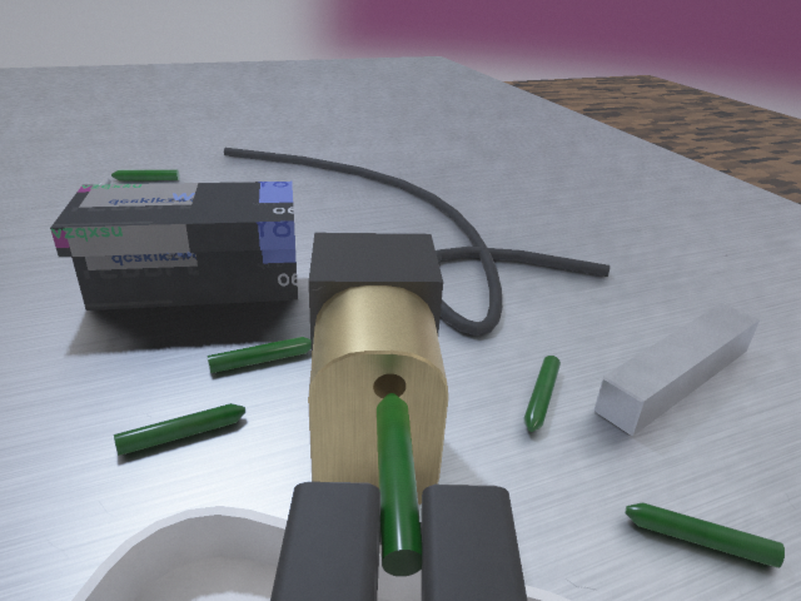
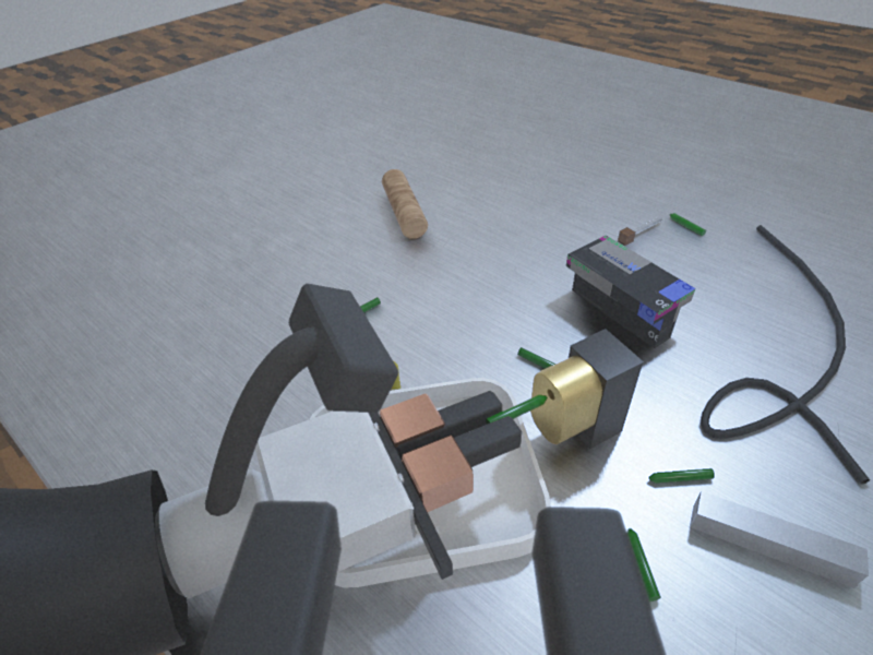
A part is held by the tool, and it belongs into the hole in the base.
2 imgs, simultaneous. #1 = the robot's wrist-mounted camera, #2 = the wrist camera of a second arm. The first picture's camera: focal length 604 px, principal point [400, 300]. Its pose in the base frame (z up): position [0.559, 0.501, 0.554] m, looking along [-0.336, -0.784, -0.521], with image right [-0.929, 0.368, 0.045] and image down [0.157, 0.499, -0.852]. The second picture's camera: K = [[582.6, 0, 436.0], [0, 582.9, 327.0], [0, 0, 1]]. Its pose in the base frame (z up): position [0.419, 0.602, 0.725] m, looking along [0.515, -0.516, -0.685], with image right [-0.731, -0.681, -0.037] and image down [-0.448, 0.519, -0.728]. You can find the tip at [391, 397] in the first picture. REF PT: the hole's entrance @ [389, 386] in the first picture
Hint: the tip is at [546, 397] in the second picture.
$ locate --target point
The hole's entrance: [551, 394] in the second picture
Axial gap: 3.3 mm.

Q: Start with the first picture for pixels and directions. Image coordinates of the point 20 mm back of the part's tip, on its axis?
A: [396, 472]

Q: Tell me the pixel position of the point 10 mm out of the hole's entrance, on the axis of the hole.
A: [392, 420]

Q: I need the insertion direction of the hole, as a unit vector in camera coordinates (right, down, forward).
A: [-0.07, -0.52, 0.85]

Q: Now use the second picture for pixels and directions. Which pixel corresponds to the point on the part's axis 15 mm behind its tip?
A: [524, 407]

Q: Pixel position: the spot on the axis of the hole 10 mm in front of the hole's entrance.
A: [536, 401]

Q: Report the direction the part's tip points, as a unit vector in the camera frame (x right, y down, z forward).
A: [0.88, -0.34, 0.34]

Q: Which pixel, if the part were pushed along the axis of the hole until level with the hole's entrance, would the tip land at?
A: [551, 394]

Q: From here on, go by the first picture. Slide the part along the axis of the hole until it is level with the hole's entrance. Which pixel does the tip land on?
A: [390, 386]
